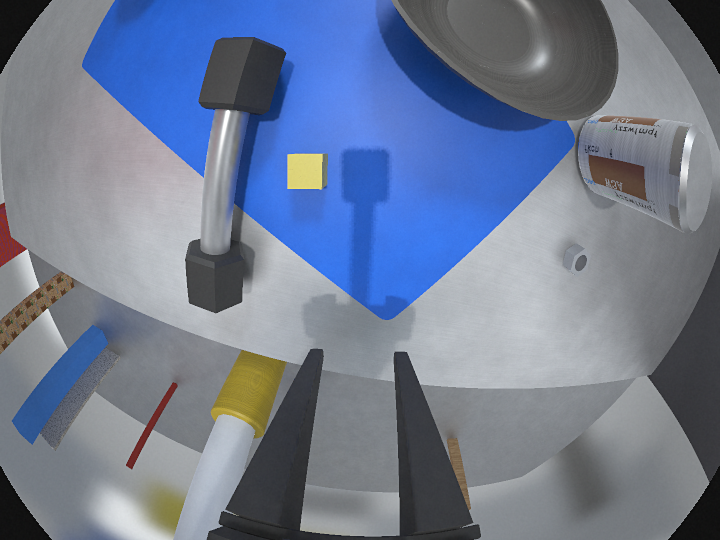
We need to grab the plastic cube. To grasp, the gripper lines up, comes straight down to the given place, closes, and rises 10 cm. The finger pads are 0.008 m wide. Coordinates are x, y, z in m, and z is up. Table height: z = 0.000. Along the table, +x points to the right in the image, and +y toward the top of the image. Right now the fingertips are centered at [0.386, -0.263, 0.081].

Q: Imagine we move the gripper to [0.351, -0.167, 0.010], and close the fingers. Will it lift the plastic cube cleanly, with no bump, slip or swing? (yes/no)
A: yes

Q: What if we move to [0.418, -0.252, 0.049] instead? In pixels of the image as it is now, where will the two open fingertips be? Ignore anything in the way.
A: [379, 306] and [440, 306]

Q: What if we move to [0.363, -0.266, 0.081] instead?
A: [283, 354] and [350, 359]
